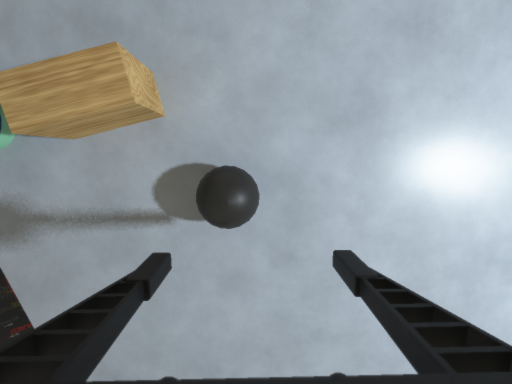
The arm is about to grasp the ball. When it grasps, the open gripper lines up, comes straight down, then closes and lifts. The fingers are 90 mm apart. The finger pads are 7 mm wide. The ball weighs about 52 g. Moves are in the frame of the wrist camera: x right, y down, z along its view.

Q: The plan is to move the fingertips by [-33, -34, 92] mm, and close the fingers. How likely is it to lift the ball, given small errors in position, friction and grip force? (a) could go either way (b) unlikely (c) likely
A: c

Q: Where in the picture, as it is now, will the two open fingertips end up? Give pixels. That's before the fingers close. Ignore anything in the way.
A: [168, 197] and [266, 196]

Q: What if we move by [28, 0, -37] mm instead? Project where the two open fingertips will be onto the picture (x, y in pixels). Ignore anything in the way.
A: [210, 285] and [425, 281]

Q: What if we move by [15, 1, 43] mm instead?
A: [211, 247] and [335, 245]

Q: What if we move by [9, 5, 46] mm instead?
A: [203, 251] and [325, 250]

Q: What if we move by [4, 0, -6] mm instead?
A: [175, 264] and [342, 261]
